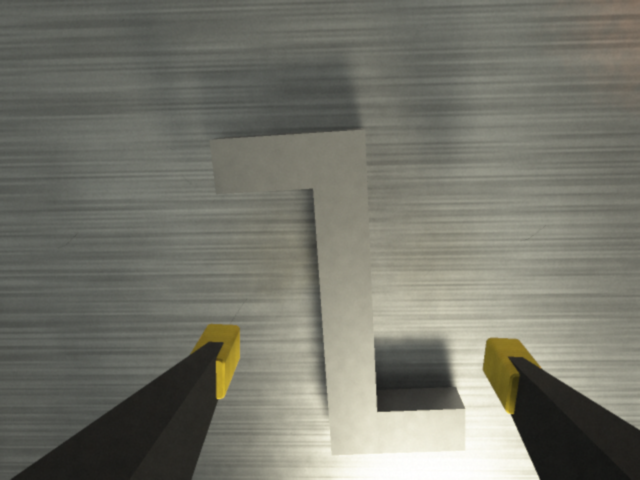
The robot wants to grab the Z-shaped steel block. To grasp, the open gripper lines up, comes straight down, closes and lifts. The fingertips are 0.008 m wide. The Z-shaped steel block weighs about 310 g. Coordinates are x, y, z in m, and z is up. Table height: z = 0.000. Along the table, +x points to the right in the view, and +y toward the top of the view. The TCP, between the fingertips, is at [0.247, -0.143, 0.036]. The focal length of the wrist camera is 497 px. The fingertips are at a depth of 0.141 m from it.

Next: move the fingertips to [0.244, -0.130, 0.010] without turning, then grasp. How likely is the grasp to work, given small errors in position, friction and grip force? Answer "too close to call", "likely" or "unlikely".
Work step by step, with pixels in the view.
Open fingertips: [244, 271] and [455, 280]
Their height above the table: 0.010 m
Way in: clear.
The fingers overlap it by 0.004 m from their tips.
Width at the pads: 0.017 m
Once gripped, the pads press on it about 5° from head-on.
Weight: about 310 g
Center of mass: [346, 298], 0.009 m horizontally from the middle of where it's gripped
The pads can hold that.
Answer: likely

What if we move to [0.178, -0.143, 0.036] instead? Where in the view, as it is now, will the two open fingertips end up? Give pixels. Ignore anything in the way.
[4, 339] and [242, 350]
